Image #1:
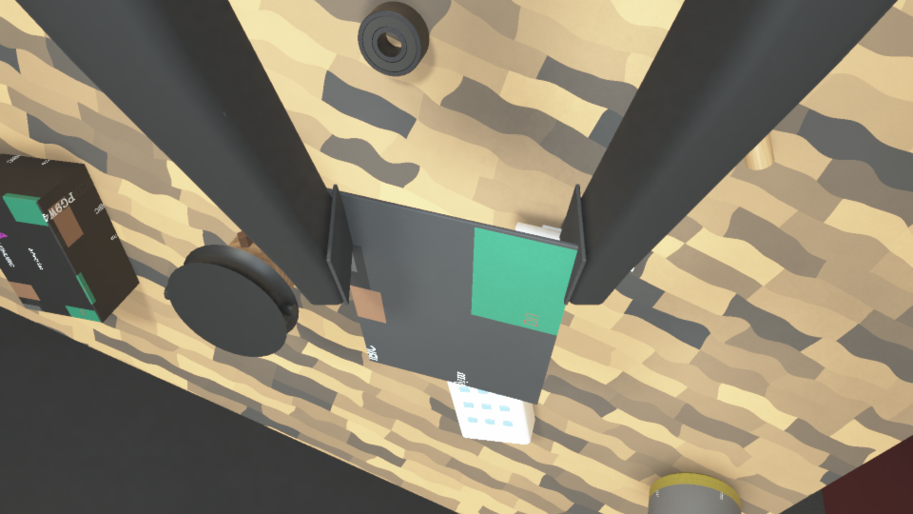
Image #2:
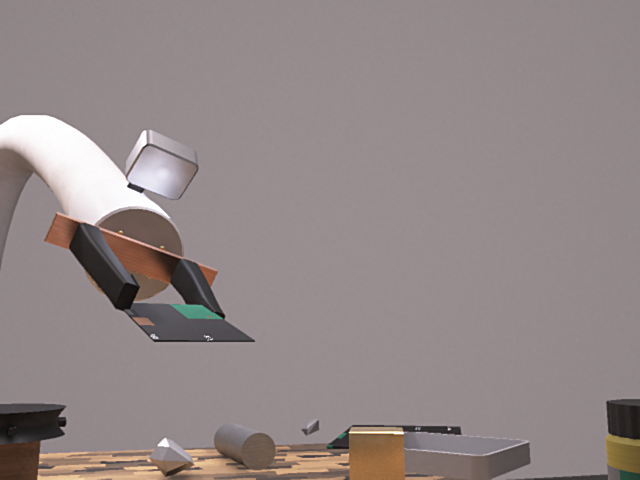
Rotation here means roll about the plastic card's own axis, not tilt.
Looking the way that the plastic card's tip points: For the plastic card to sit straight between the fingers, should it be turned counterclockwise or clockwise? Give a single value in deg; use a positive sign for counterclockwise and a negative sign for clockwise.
16
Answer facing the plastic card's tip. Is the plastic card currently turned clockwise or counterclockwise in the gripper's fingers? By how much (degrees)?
Counterclockwise, 16°
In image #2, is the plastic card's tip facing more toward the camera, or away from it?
Toward
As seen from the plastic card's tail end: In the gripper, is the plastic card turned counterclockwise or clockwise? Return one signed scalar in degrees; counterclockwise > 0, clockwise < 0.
-16
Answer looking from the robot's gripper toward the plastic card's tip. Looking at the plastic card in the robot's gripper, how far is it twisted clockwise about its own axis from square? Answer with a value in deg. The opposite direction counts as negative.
16
